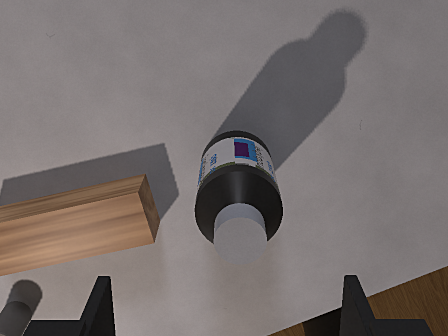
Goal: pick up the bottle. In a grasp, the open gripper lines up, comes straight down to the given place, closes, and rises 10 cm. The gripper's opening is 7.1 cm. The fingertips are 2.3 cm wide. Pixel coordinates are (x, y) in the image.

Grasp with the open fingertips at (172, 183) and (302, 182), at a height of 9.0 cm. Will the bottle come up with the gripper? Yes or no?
No
